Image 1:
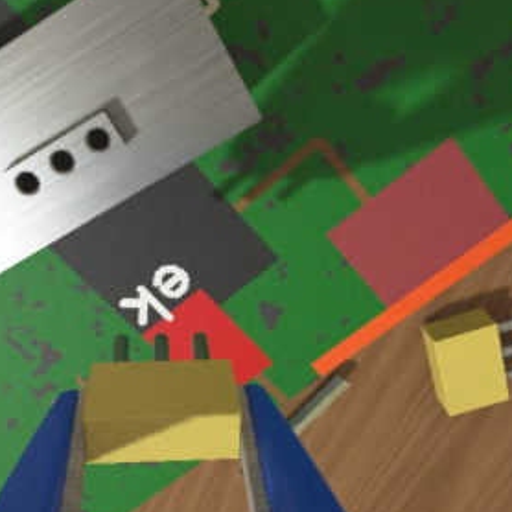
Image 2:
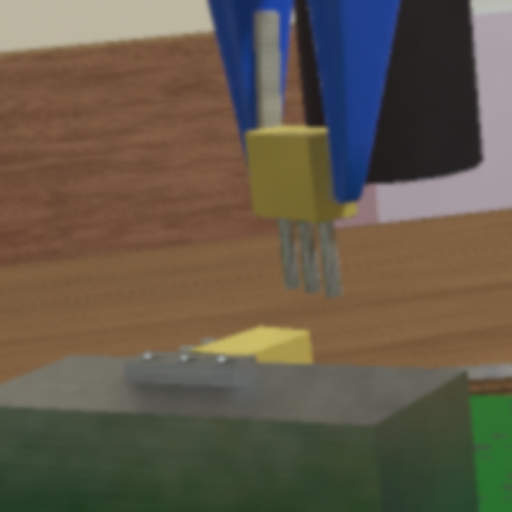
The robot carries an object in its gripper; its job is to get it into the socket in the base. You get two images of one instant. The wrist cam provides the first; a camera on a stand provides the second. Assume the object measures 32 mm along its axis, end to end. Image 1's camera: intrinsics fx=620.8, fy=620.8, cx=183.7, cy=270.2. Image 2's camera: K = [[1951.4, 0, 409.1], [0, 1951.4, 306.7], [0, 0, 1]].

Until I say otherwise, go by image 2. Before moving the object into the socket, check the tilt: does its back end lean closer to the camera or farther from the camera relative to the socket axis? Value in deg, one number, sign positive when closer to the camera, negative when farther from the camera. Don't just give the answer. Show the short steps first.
If it were straight, the object would be seen about 79° from end-on
It's seen about 80° from end-on
Its back end leans 80 - 79 = 1° farther from the camera, so its tip points closer to the camera
So: -1
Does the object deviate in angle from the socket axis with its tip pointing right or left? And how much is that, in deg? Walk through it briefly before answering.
Tip at (313, 291)
30 mm back along its center line: (296, 140)
If it were straight, that would be at (298, 140)
The difference has a component of 1.8 px left
At about 5.18 px/mm, that's 1.8 / 5.18 = 0.3 mm
Its back end leans asin(0.3 / 30) = 1° that way, so its tip points right
So: 1° right
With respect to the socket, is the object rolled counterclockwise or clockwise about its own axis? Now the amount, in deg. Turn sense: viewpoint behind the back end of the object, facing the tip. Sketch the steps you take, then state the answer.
Across its tip, its midline runs from (306, 293) to (319, 290)
Matched to the socket, that would run from (309, 293) to (316, 290)
So it's rolled about 30° clockwise
So: 30° clockwise
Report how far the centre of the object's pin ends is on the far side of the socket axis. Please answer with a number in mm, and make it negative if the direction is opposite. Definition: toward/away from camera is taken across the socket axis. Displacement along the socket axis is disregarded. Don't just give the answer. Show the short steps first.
Image 2: tip at (313, 291), socket at (189, 358)
Image 1: tip at (160, 339), socket at (61, 162)
Let g be the gap along the axis, d the offset away from image 2's camera, and s the offset to the right in image 2
s ≈ 24.3 mm
In image 2 it looks 10.2 mm out along the axis: 0.97 g + 0.22 d - 0.01 s = 10.2
In image 1 it looks 35.9 mm across the axis (right is positive): 0.99 d + 0.15 s = 35.9
Solving: g = 3.4 mm, d = 32.6 mm
So: 32.6
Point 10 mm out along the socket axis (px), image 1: (52, 176)
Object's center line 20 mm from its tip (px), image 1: (162, 396)
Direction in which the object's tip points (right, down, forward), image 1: [-0.05, -0.40, 0.91]
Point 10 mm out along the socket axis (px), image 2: (183, 304)
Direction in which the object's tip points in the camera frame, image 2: [0.10, 0.98, 0.19]
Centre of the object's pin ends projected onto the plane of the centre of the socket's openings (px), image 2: (314, 307)
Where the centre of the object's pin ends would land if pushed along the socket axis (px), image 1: (161, 331)
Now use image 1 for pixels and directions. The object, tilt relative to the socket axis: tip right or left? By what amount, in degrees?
1° left
